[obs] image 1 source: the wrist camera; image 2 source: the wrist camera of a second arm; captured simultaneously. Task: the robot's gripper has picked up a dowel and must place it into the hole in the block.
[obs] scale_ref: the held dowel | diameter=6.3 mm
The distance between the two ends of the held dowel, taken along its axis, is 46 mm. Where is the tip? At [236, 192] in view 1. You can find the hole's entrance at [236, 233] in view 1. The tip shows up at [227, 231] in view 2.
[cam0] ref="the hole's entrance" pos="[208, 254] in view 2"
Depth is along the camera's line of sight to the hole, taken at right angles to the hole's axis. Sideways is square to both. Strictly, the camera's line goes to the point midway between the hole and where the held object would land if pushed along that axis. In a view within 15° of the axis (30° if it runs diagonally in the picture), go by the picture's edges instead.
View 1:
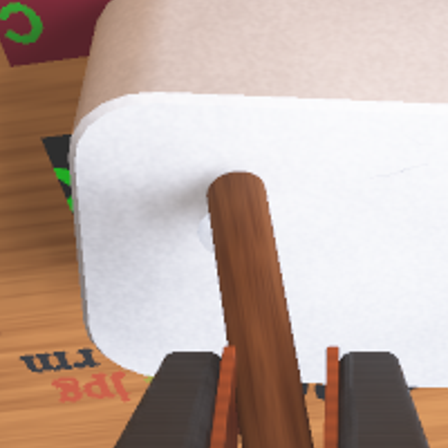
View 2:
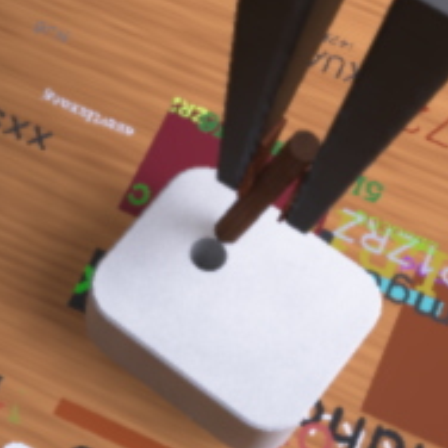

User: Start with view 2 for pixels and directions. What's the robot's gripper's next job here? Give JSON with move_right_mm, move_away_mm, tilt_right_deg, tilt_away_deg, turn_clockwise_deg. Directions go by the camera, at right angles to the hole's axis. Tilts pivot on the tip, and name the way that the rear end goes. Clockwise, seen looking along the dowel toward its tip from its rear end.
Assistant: {"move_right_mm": -2.2, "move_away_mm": -6.7, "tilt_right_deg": -10, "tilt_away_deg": 3, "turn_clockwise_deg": 0}
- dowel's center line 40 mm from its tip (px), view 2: [294, 157]
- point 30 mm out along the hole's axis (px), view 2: [231, 188]
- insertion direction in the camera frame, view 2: [-0.03, 0.38, 0.92]
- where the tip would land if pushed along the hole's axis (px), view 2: [226, 232]
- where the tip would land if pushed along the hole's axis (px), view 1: [236, 187]
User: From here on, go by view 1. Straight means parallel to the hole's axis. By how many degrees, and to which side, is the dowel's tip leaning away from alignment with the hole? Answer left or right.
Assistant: 10 degrees, left
